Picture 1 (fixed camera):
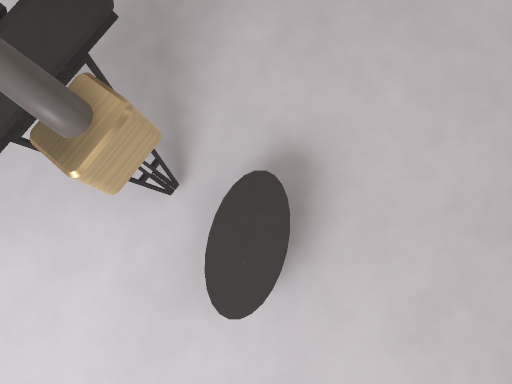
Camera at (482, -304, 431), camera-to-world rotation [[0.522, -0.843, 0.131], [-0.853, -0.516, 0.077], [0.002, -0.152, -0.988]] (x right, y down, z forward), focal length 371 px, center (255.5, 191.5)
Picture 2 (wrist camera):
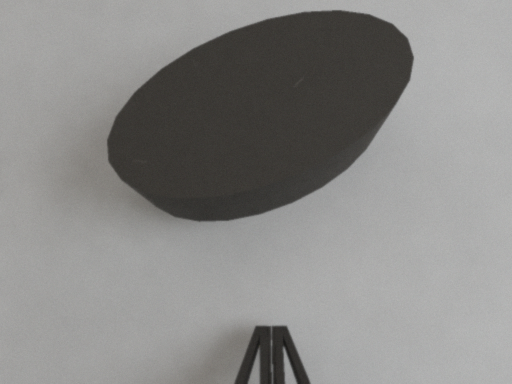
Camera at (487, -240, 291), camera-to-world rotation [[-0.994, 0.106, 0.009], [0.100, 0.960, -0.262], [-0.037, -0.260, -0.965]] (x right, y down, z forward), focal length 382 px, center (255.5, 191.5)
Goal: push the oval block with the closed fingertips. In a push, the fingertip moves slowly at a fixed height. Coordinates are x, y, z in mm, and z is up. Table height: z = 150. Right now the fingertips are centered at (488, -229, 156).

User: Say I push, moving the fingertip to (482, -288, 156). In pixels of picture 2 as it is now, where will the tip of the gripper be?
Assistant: (269, 160)

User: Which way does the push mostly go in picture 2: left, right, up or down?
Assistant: up

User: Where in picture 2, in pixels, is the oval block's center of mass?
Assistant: (263, 123)

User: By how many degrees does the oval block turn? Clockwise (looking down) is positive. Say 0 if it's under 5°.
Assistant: 0
